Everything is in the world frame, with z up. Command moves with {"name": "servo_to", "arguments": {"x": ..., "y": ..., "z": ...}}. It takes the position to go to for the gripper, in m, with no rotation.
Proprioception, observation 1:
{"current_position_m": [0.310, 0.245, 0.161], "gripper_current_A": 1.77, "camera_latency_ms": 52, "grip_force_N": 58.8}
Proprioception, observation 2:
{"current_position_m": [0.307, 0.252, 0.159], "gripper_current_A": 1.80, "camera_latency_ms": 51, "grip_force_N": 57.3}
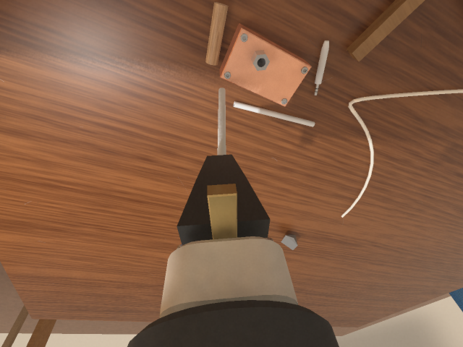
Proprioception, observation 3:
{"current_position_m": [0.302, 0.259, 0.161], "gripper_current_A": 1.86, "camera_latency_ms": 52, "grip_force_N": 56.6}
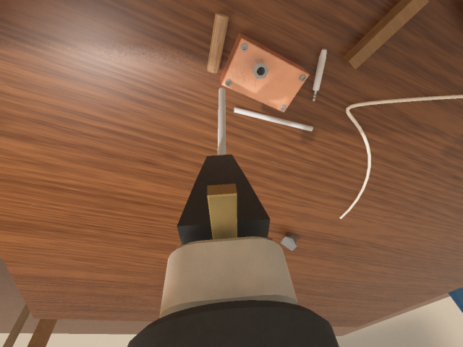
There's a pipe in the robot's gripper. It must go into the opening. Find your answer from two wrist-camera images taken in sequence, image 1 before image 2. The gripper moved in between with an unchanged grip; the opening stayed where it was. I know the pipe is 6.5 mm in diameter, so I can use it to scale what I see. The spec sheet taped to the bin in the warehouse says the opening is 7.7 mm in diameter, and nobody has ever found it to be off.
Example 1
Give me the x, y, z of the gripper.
[0.302, 0.259, 0.161]
